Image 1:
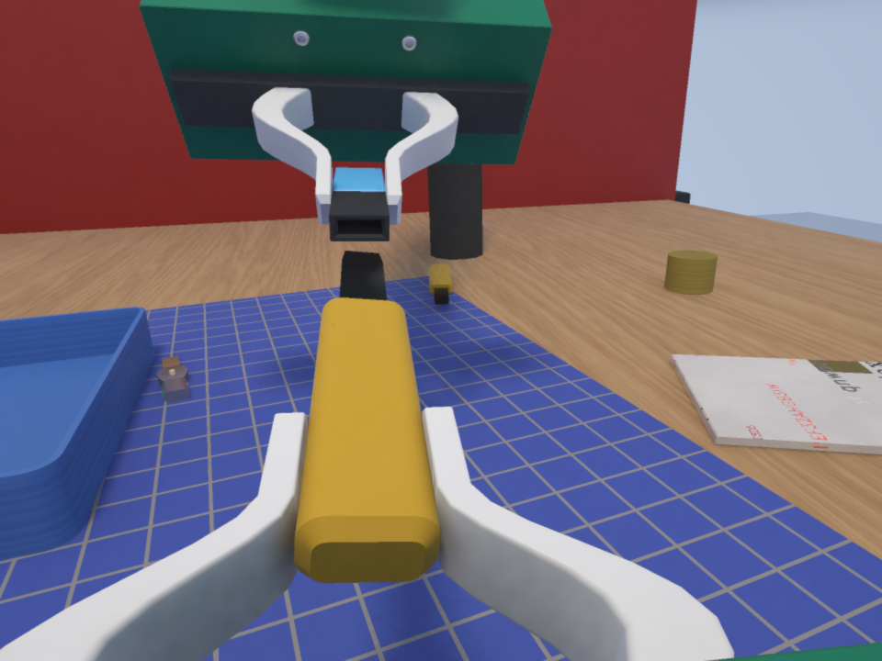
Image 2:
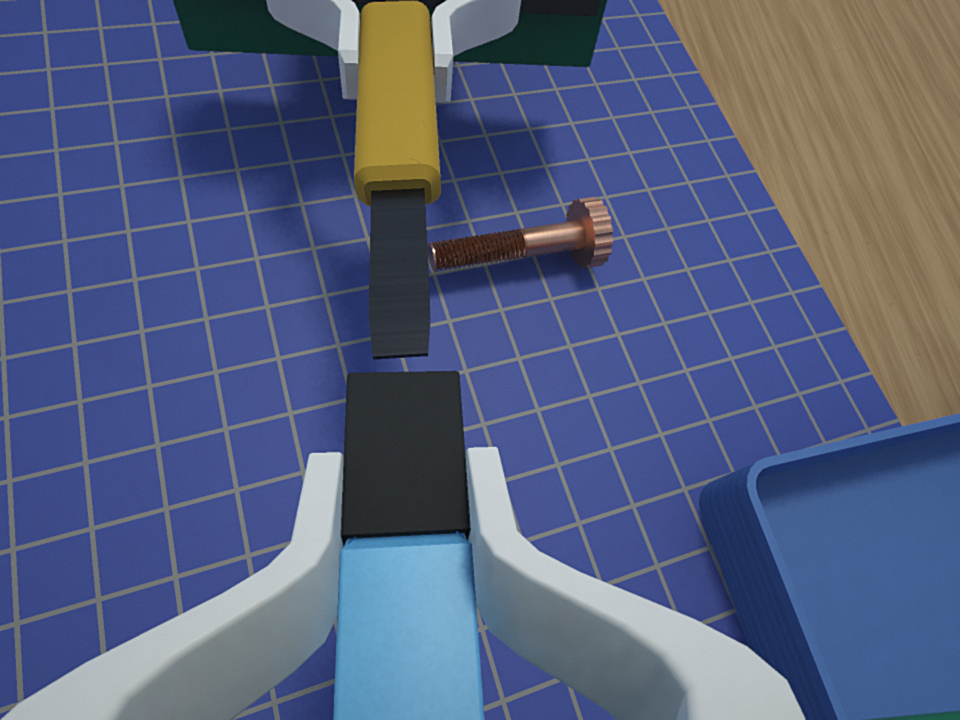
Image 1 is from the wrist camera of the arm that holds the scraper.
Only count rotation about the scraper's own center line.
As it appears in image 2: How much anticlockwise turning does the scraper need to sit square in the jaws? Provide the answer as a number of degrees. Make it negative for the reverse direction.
-5.1
